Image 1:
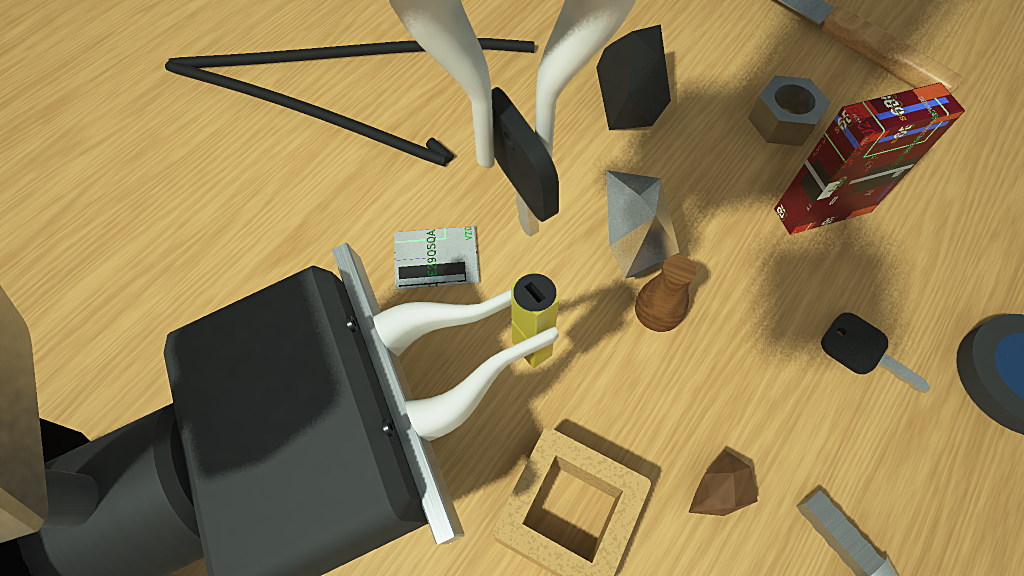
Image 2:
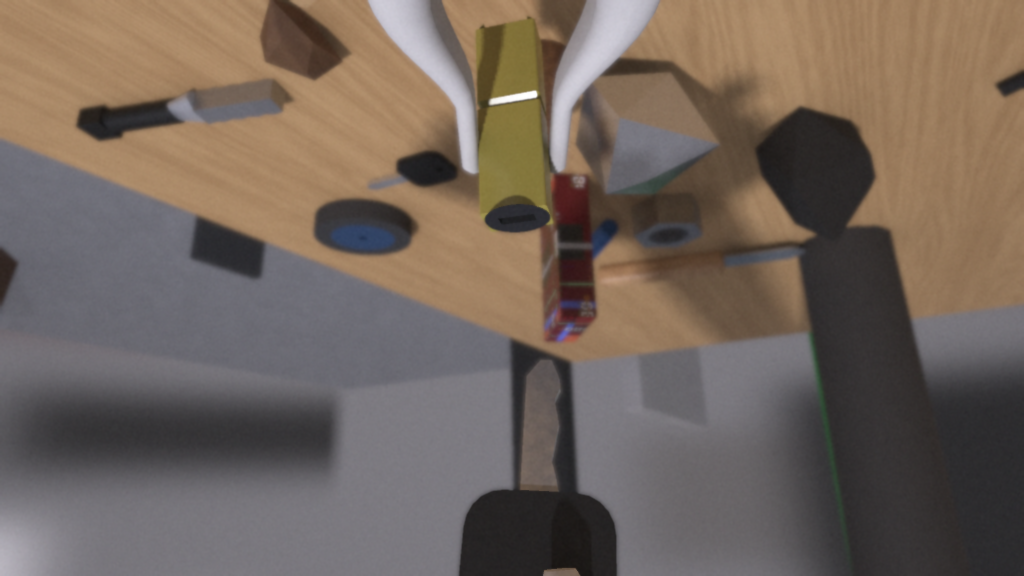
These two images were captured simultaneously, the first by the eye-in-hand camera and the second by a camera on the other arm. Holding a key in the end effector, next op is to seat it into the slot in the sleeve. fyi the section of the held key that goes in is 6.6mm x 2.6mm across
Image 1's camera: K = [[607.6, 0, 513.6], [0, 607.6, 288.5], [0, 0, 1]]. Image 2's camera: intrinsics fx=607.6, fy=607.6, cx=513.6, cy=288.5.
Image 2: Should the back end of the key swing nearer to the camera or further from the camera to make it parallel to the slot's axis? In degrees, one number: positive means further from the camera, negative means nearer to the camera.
7
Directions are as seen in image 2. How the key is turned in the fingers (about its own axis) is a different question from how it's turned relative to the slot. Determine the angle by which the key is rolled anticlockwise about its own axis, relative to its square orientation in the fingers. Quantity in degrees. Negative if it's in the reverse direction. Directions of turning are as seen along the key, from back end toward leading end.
31
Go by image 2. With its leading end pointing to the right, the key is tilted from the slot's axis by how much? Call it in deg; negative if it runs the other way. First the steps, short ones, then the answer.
Leading end at (546, 361)
30 mm back along its center line: (538, 548)
If it were straight, that would be at (557, 548)
The difference has a component of 18.8 px to the left
At about 6.41 px/mm, that's 18.8 / 6.41 = 2.9 mm
Its back end leans asin(2.9 / 30) = 6° that way, so its leading end points to the right
=> 6
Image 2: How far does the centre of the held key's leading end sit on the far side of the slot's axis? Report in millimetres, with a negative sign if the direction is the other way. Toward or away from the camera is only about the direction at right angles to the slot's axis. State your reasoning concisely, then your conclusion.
Image 2: leading end at (546, 361), slot at (517, 219)
Image 1: leading end at (528, 229), slot at (534, 292)
Let g be the gap along the axis, d the offset away from image 2's camera, and s the offset to the right in image 2
s ≈ 4.0 mm
In image 2 it looks 25.0 mm out along the axis: 0.9 g + 0.43 d - 0.01 s = 25.0
In image 1 it looks -2.4 mm across the axis (right is positive): 0.87 d - 0.5 s = -2.4
Solving: g = 28.0 mm, d = -0.5 mm
=> -0.5
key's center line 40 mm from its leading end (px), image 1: (517, 139)
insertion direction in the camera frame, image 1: [0.01, 0.47, 0.88]
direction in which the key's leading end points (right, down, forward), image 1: [0.07, 0.34, 0.94]
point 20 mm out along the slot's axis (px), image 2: (522, 320)
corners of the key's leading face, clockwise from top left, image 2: (540, 359), (551, 359), (552, 364), (541, 364)
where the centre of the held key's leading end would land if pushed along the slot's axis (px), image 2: (538, 216)
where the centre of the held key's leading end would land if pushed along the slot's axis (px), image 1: (527, 282)
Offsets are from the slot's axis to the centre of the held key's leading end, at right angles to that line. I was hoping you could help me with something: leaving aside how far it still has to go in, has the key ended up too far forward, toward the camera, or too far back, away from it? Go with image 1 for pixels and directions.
back
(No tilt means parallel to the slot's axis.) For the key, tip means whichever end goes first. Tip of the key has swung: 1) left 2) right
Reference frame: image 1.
2
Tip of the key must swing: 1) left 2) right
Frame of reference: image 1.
1
